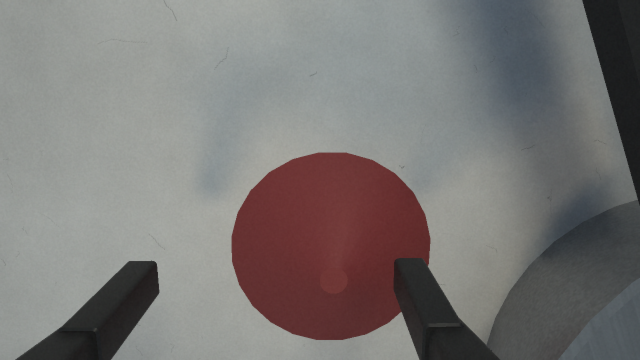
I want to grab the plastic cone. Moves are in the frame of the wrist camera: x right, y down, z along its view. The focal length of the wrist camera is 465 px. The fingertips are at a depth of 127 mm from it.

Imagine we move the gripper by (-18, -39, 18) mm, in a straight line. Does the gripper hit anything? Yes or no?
No

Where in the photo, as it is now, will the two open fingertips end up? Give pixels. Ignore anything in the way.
(122, 140) and (328, 139)
